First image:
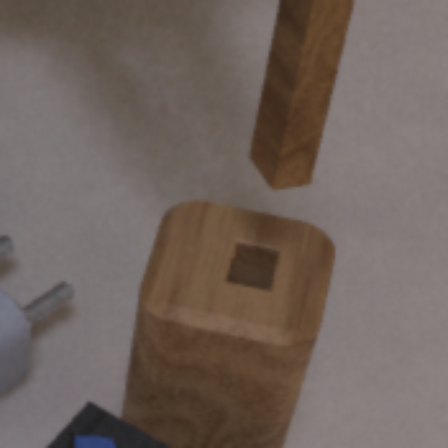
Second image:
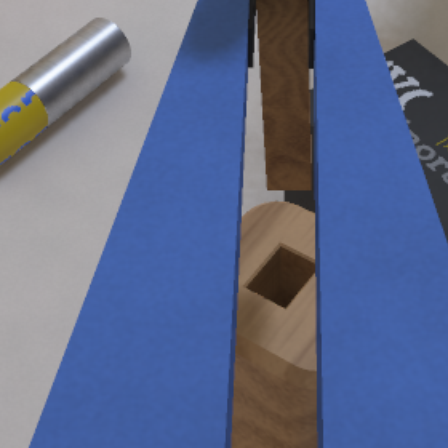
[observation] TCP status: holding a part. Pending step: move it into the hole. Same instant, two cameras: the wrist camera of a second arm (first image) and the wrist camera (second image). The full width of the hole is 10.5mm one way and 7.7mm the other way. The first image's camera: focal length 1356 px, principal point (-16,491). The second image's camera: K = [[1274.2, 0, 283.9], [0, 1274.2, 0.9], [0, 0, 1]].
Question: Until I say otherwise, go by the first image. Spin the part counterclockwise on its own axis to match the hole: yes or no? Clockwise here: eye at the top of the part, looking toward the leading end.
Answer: no

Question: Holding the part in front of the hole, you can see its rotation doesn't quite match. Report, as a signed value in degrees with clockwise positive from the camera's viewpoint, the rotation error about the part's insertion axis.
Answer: -32 degrees

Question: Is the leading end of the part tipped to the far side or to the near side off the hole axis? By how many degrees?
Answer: 6 degrees to the near side

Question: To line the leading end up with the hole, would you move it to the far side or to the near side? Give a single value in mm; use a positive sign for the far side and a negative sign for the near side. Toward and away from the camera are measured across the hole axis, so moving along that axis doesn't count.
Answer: 2.1

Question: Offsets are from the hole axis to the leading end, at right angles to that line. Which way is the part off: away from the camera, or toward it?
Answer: toward

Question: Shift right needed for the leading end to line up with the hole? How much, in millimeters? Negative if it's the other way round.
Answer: -0.6
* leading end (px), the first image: (278,172)
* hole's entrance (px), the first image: (253,264)
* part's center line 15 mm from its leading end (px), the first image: (296,90)
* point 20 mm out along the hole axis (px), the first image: (274,176)
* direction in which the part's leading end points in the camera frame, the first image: [-0.02, 0.67, 0.74]
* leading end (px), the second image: (289,167)
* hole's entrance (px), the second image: (283,275)
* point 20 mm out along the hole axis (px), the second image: (284,189)
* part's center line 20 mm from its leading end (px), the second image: (285,78)
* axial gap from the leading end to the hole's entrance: 22.8 mm
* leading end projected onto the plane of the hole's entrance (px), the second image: (286,265)
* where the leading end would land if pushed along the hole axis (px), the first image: (254,273)

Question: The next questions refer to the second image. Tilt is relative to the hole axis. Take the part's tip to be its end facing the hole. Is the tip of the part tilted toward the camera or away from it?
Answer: away

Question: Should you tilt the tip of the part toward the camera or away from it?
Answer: toward
